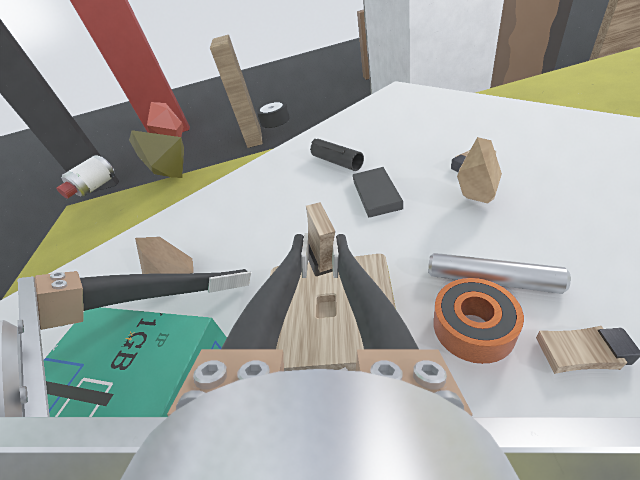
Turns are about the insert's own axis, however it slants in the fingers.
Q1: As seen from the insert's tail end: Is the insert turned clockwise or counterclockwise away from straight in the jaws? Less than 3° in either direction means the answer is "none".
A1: counterclockwise
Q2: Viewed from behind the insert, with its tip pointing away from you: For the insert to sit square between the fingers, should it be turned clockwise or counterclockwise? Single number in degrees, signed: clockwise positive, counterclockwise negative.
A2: 20
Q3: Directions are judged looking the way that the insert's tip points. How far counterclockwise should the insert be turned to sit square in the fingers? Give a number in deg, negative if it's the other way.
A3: -20
